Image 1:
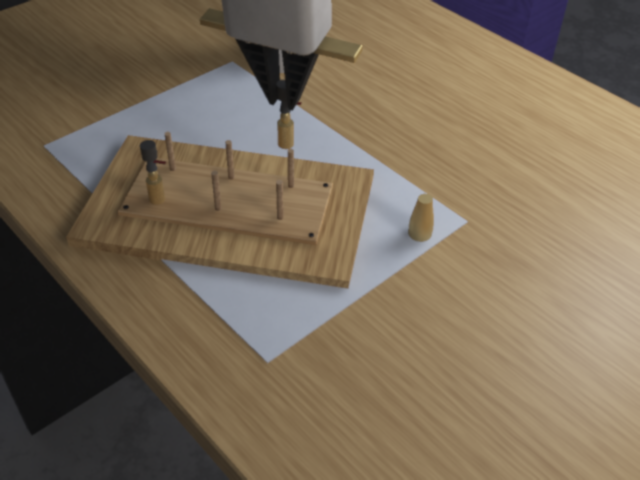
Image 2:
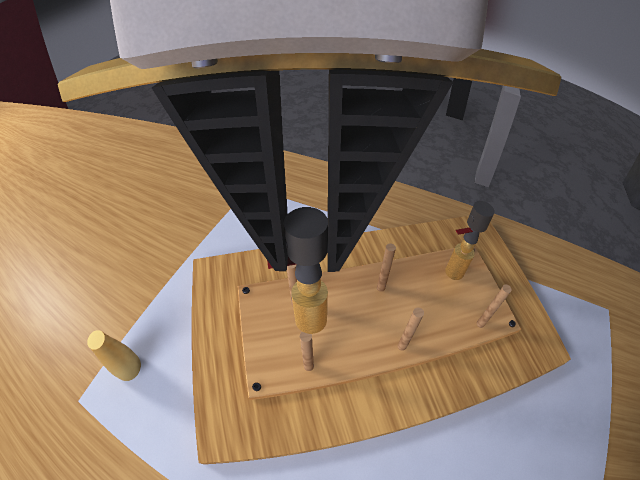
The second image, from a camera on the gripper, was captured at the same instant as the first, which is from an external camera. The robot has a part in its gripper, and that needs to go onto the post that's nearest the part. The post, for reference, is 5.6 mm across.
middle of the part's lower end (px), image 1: (285,144)
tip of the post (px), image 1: (290,150)
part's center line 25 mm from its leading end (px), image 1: (285,120)
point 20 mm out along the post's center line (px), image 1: (290,131)
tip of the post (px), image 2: (305,336)
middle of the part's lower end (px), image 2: (311,319)
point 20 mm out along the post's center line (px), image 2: (303,315)
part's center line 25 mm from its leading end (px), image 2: (309,288)
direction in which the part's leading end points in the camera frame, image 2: [0.01, 0.66, 0.75]
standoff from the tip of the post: 8.6 mm
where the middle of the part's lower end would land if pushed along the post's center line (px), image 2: (311,328)
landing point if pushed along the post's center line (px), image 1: (285,152)

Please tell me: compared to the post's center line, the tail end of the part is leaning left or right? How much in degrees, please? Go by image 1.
0.0°

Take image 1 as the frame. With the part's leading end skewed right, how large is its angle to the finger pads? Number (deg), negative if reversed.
0.0

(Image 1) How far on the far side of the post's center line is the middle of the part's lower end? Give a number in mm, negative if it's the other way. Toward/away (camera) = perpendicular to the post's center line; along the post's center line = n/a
-2.4

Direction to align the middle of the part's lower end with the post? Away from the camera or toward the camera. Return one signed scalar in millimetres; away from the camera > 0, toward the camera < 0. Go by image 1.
2.4

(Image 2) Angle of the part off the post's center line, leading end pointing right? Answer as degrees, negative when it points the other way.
0.0
